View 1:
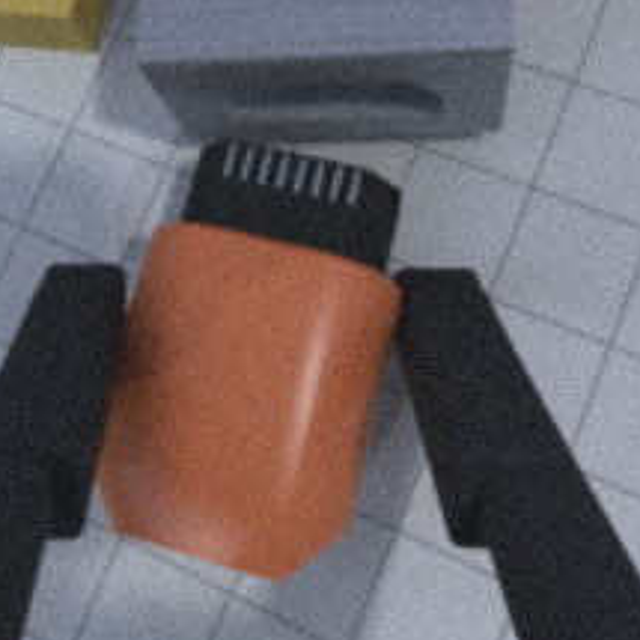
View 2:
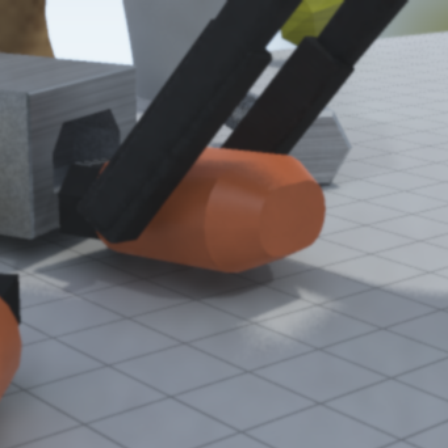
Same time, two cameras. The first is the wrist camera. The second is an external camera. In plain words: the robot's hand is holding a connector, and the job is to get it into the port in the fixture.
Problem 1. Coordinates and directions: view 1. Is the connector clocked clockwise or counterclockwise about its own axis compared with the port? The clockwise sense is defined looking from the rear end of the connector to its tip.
clockwise

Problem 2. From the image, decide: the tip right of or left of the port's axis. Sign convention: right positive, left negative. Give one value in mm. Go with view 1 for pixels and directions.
-3.0

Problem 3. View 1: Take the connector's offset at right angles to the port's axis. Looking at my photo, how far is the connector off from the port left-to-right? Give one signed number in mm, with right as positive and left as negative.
-3.0 mm

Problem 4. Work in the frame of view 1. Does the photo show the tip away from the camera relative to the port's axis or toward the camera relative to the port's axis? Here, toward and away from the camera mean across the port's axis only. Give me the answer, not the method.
away

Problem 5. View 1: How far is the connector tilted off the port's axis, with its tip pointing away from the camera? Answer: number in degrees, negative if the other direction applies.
+2

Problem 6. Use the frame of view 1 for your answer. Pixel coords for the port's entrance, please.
[330, 102]

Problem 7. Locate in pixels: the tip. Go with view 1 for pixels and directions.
[300, 170]

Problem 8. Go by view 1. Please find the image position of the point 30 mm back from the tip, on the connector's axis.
[223, 461]

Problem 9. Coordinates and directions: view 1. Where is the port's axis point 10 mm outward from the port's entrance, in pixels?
[330, 201]

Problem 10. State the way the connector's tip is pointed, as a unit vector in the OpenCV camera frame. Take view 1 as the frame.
[0.27, -0.92, 0.29]

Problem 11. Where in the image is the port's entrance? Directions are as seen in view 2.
[87, 148]

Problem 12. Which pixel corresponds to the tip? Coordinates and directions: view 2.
[103, 190]

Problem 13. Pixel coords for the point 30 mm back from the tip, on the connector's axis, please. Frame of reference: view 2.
[245, 211]

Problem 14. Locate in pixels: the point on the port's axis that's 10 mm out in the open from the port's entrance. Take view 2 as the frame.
[139, 154]

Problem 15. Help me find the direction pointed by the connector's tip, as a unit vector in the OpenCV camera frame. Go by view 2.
[-0.76, -0.17, 0.63]

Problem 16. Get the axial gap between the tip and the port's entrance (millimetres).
5.1 mm

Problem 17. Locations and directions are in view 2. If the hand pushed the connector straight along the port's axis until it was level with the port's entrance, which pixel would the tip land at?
[77, 186]

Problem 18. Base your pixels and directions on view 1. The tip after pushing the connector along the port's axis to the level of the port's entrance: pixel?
[301, 122]

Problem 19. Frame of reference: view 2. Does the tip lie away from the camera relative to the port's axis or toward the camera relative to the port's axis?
toward

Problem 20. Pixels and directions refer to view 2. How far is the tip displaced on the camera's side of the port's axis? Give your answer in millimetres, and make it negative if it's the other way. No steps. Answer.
+1.9
